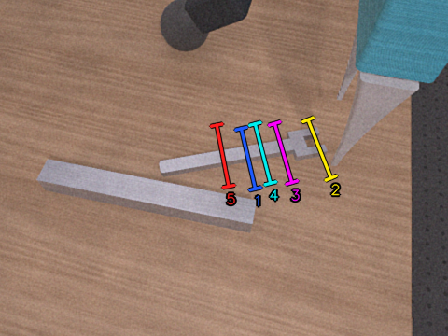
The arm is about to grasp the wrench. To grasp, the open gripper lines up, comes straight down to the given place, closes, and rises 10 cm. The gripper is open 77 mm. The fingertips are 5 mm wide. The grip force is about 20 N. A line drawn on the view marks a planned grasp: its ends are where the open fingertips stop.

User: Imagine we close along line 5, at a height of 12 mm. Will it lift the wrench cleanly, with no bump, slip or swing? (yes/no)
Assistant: no
